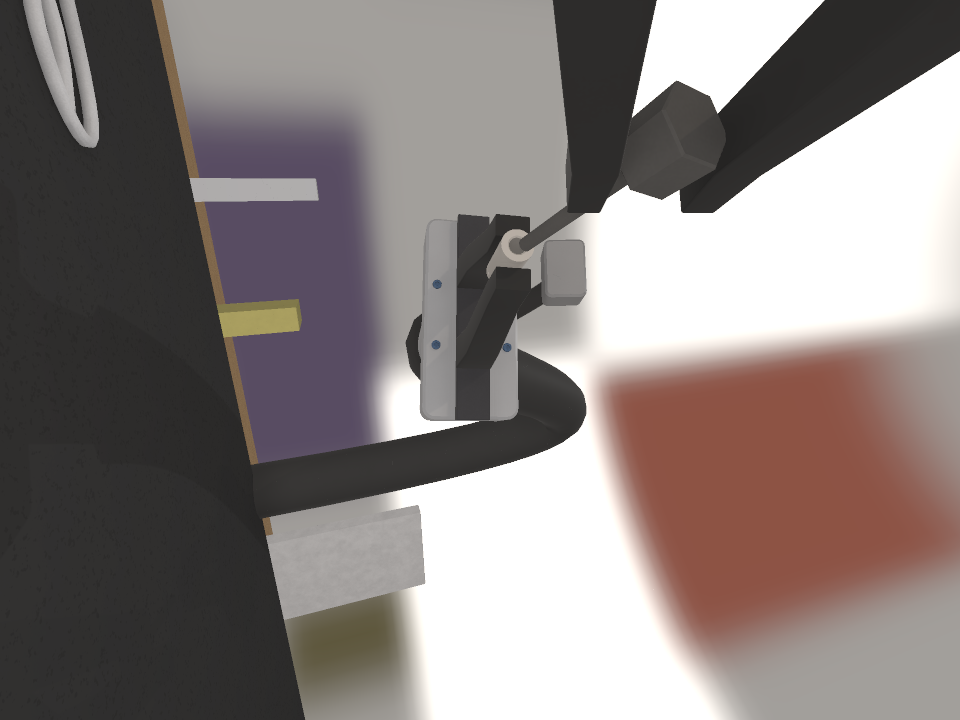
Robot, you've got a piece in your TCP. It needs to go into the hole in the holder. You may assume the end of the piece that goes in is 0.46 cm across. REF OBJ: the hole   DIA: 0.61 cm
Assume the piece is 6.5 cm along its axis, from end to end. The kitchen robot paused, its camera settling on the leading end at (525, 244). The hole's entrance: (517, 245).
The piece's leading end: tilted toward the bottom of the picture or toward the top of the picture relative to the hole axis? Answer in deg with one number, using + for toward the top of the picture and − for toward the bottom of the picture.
0

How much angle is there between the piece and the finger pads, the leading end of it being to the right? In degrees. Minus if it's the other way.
-26

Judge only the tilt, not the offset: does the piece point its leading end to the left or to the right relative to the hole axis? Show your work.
Leading end at (525, 244)
50 mm back along its center line: (641, 163)
If it were straight, that would be at (589, 149)
The difference has a component of 56.0 px to the right
At about 4.2 px/mm, that's 56.0 / 4.2 = 13.3 mm
Its tail end leans asin(13.3 / 50) = 15° that way, so its leading end points to the left
So: Left

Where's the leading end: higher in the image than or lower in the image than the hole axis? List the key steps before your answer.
Leading end at (525, 244), hole at (517, 245)
Gap along the axis ≈ 9.2 mm
Pushed straight in, it lands at (517, 255)
Its miss has a component of 10.4 px toward the bottom of the picture
Scale that way ≈ 2.73 px/mm
Offset = 10.4 / 2.73 = 3.8 mm
So: Lower
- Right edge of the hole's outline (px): (526, 245)
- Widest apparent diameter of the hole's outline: 18 px
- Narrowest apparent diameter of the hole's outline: 16 px
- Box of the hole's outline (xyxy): [509, 237, 526, 253]
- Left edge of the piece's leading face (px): (519, 243)
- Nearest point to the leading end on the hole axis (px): (525, 233)
